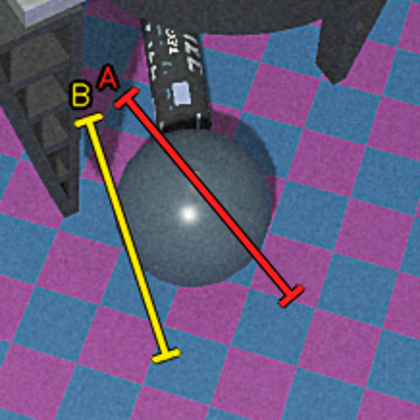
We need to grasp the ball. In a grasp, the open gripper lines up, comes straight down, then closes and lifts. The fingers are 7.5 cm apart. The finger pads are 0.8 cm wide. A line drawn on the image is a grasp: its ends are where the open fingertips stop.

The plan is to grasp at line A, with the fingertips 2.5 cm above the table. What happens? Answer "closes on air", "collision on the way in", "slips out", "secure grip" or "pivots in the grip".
secure grip
